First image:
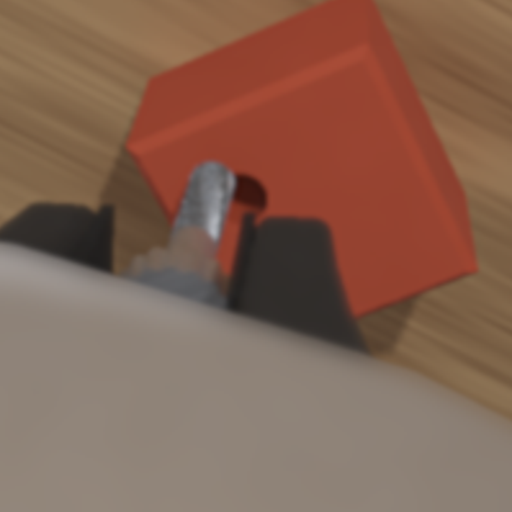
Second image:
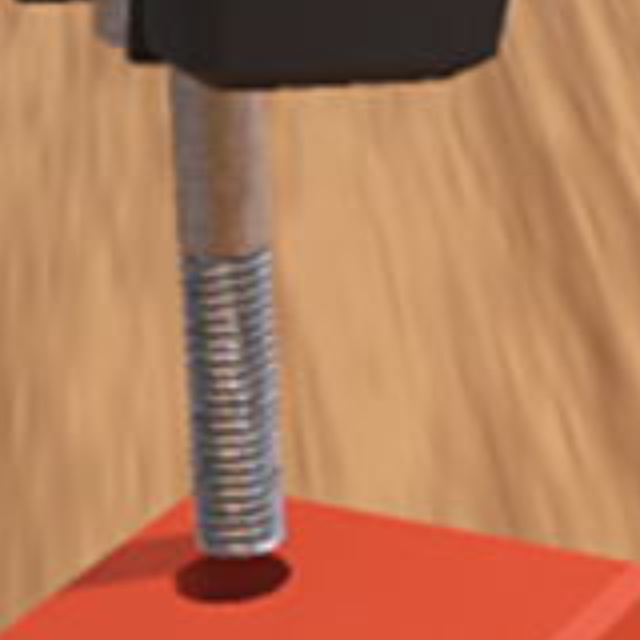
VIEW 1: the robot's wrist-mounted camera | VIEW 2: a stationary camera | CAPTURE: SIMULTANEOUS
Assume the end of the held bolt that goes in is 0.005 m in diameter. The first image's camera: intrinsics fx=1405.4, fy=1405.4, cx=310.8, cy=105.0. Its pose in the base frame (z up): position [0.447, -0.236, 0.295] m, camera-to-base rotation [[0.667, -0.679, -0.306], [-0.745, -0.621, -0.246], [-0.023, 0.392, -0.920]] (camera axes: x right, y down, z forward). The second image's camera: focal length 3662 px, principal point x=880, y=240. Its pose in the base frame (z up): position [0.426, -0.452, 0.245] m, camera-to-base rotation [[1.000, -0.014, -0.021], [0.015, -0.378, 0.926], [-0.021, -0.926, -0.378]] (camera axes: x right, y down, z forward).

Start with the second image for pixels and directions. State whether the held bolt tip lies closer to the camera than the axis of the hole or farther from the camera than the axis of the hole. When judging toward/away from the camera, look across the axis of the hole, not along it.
farther
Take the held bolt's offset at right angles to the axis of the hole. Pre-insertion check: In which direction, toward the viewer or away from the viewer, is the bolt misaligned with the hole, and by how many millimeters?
Away from the viewer, 3.8 mm
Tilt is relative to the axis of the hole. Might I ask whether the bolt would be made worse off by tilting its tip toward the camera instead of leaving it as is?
Yes
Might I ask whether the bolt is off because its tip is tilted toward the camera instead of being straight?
Yes
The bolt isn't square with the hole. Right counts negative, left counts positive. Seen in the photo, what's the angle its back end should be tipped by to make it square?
2°
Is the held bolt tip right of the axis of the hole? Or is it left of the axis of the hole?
right
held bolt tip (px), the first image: x=212, y=180
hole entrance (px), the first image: x=239, y=198
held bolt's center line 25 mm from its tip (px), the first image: x=182, y=283
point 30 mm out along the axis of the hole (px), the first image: x=216, y=345
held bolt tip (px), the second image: x=239, y=540
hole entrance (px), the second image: x=231, y=577
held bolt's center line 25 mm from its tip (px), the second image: x=215, y=105
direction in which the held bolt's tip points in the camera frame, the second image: [-0.01, 0.94, 0.33]
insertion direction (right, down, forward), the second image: [0.02, 0.93, 0.38]
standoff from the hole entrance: 0.3 mm
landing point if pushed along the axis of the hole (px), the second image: x=240, y=545
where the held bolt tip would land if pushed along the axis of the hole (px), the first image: x=212, y=179
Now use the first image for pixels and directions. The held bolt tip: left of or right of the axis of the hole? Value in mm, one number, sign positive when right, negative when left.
-3.4
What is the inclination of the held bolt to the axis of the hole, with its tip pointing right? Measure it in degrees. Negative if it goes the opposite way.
2
